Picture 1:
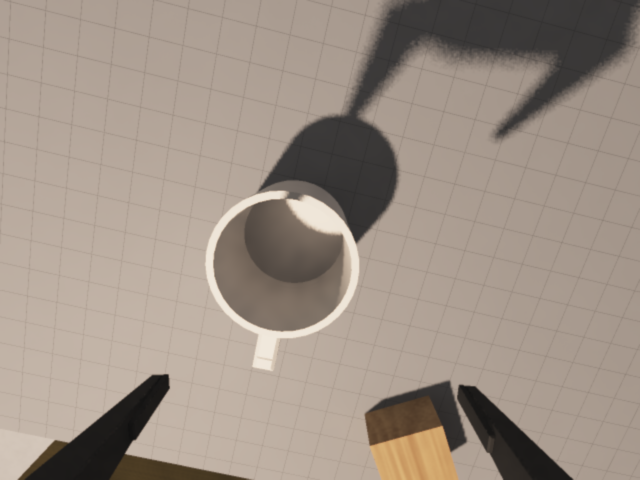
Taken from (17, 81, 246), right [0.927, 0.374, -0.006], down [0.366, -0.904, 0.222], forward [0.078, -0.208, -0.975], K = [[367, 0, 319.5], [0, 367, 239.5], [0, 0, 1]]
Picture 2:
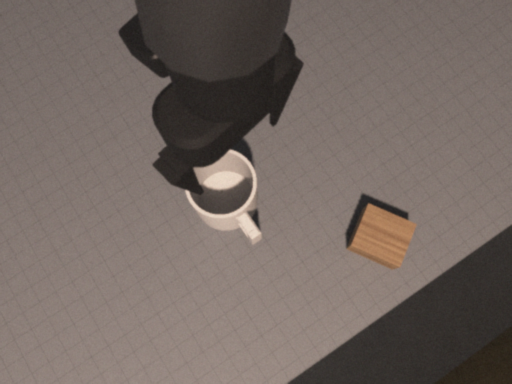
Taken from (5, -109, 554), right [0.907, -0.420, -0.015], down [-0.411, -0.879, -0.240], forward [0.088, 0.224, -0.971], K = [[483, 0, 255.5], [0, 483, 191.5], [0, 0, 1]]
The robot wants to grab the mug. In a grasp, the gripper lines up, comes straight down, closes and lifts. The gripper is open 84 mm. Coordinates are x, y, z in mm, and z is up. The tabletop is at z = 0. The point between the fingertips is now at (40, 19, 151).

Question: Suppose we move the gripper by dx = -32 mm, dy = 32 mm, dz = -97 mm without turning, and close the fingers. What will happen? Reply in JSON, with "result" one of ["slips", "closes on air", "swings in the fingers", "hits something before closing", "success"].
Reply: {"result": "slips"}

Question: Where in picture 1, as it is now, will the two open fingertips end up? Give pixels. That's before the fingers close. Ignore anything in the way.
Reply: (203, 199) and (363, 205)

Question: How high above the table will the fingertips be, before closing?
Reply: 54 mm

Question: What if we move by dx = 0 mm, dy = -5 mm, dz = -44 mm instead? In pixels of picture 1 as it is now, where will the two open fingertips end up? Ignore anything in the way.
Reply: (210, 325) and (413, 333)

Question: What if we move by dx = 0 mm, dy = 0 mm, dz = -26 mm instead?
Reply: (199, 337) and (431, 345)

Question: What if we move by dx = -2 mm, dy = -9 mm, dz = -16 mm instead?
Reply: (174, 372) and (421, 381)

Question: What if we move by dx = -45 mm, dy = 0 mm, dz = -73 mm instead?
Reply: (140, 257) and (316, 264)

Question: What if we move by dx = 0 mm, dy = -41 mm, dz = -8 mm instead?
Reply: (144, 467) and (394, 476)

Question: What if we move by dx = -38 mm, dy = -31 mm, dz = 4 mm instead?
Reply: (5, 433) and (295, 443)
